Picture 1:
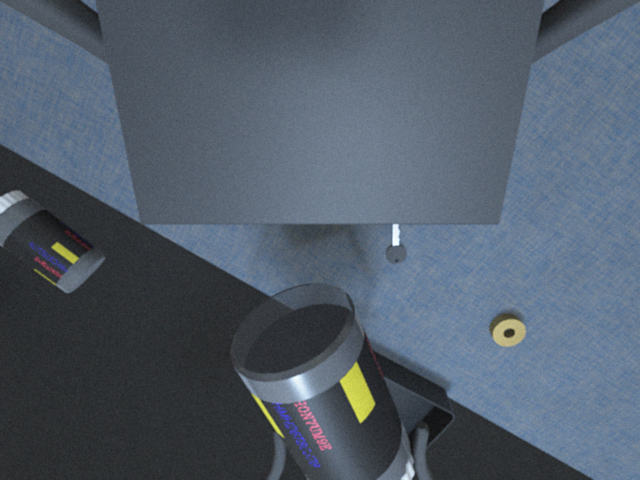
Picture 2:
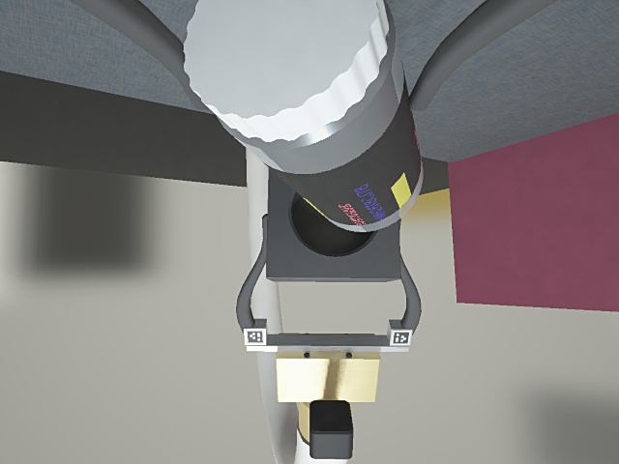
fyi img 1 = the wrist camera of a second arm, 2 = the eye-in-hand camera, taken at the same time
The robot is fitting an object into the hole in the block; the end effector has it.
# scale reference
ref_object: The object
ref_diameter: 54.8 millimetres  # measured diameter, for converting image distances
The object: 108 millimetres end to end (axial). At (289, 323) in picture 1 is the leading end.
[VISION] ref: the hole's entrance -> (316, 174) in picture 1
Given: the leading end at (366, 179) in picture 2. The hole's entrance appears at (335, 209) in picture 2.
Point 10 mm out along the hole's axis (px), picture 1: (316, 202)
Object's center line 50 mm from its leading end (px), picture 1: (330, 400)
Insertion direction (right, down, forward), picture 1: [0.00, -0.91, -0.42]
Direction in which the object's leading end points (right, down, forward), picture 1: [-0.34, -0.82, -0.46]
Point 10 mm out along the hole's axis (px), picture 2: (336, 206)
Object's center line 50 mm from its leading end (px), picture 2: (338, 131)
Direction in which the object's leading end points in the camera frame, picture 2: [0.34, 0.23, 0.91]
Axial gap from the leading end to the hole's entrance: 63 mm
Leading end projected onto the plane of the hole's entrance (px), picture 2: (352, 207)
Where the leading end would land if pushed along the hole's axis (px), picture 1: (284, 173)
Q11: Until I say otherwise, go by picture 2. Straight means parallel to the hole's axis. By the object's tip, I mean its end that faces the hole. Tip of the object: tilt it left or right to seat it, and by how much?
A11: Left by 20°
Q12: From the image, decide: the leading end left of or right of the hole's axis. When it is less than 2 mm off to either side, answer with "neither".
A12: Right
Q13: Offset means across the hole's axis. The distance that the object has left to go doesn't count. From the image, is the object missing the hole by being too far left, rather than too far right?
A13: No
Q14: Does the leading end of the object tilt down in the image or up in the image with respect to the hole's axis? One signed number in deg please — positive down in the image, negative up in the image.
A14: 5
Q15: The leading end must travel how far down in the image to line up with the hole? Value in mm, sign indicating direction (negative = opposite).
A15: 1
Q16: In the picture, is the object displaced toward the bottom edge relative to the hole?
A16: No
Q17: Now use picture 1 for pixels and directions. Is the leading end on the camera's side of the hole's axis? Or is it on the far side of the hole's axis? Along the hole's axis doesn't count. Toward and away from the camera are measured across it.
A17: Far side
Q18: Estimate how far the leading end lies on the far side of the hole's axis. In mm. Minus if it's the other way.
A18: 2
